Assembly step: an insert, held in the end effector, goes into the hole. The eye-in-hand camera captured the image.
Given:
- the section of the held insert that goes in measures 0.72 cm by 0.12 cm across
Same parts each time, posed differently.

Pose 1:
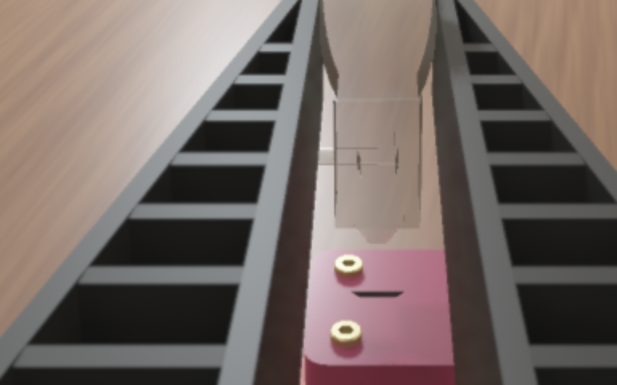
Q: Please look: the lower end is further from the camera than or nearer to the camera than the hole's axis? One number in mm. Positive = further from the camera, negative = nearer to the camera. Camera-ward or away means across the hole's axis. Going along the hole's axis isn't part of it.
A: 0

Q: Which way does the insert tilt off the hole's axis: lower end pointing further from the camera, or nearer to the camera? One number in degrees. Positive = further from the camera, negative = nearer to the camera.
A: 0.0
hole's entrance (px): (377, 294)
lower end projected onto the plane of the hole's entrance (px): (377, 294)
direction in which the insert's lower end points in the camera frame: [0.00, 0.94, 0.34]

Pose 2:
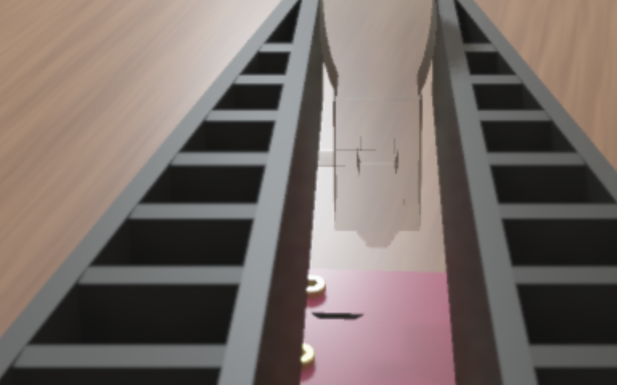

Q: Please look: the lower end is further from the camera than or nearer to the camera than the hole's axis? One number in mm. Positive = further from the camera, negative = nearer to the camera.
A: +1

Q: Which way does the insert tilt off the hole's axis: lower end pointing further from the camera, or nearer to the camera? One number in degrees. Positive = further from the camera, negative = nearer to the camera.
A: -2.6
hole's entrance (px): (337, 316)
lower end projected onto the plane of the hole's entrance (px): (377, 309)
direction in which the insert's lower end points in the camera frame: [0.00, 0.95, 0.30]

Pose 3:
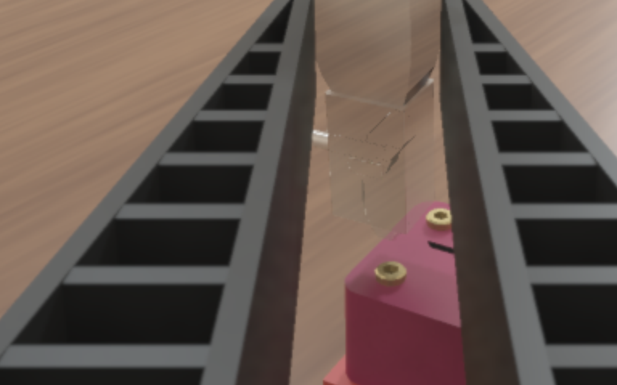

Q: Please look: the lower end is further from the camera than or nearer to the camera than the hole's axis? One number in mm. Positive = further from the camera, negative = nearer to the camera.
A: -2

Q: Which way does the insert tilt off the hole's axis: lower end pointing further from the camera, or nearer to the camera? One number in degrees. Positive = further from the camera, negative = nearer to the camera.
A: +2.6
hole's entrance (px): (449, 250)
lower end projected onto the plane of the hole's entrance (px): (385, 255)
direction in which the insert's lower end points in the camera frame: [0.03, 0.92, 0.38]

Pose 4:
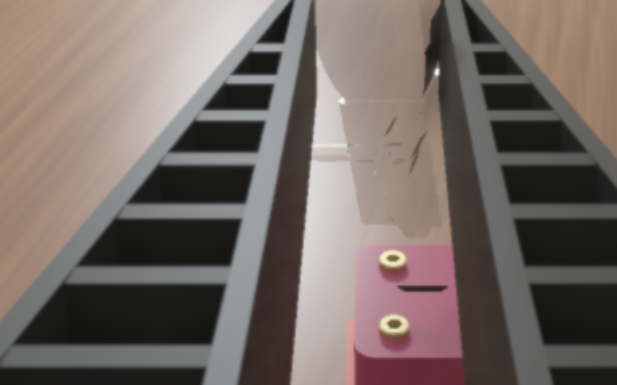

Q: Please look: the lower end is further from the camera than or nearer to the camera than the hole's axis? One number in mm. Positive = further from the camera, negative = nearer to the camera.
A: -2

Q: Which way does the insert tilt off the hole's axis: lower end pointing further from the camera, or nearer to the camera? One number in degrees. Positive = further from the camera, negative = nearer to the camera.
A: +1.8
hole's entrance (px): (422, 288)
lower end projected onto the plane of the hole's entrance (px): (414, 298)
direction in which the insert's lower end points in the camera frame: [0.15, 0.92, 0.37]

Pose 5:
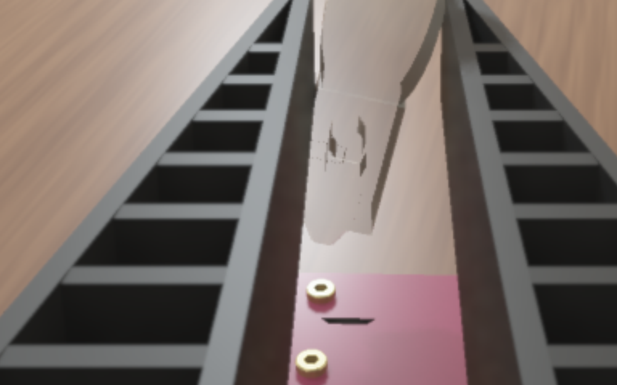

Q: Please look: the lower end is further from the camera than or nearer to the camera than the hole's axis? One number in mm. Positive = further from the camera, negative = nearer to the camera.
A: +2

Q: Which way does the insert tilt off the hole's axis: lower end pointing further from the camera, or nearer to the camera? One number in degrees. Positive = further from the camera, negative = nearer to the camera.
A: -3.7
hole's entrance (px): (348, 321)
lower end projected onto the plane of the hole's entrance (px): (323, 313)
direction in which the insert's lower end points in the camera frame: [-0.24, 0.93, 0.27]

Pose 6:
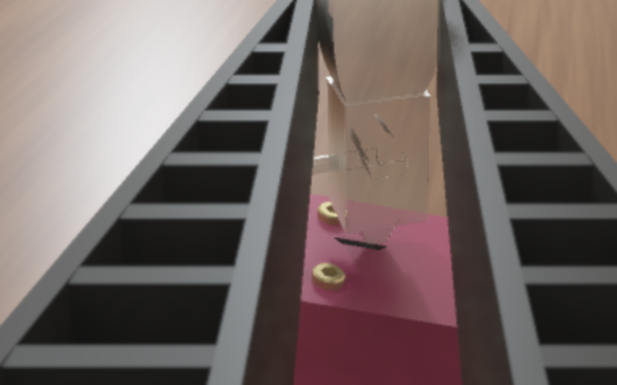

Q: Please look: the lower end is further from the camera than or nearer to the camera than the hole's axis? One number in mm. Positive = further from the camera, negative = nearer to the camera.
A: +1

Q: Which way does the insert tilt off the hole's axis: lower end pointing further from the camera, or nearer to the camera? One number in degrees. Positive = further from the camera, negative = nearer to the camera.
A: +1.9
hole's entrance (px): (360, 244)
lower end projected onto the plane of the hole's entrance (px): (377, 245)
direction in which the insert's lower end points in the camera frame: [0.00, 0.94, 0.34]

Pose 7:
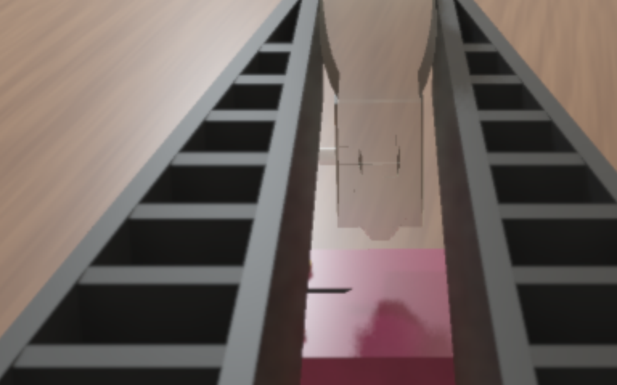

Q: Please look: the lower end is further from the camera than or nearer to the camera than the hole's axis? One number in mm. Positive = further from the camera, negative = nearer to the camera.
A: +6

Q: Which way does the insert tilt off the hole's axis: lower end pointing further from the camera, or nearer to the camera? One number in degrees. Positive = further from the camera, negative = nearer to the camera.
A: +5.4
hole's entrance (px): (325, 290)
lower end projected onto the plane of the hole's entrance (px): (380, 268)
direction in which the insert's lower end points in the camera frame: [0.01, 0.93, 0.37]
